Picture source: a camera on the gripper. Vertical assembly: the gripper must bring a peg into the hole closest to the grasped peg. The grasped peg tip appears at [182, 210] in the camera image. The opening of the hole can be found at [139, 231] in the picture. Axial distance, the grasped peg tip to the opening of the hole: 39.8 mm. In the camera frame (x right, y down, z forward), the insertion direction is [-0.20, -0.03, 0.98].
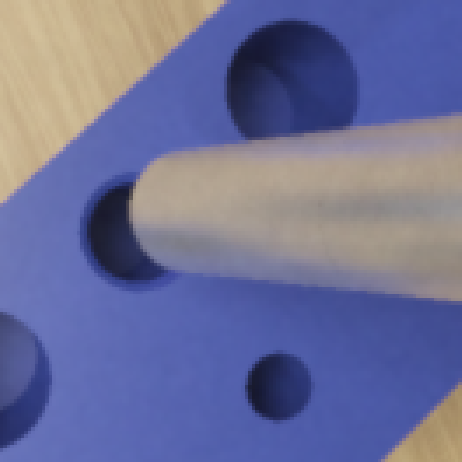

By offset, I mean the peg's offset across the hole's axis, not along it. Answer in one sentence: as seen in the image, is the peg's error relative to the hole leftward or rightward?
Its error is rightward.

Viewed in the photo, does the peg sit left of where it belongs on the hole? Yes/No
No

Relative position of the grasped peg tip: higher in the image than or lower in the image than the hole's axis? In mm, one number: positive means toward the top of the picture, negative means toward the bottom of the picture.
+3.6

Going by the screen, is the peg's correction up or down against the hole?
The correction is down on the screen.

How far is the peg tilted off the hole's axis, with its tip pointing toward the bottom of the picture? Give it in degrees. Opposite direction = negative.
-1

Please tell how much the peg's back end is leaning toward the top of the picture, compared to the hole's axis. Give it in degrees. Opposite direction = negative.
-1

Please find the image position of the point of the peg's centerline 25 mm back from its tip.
[246, 210]

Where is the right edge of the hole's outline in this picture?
[189, 231]

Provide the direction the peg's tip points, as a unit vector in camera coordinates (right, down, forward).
[-0.43, -0.05, 0.90]

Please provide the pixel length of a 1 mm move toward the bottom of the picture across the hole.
4.5

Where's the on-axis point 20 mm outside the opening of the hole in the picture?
[154, 230]

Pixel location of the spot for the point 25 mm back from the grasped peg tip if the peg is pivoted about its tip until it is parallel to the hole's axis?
[212, 206]

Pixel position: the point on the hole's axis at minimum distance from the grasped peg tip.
[172, 230]

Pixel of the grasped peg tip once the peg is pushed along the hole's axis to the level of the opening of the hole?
[148, 215]
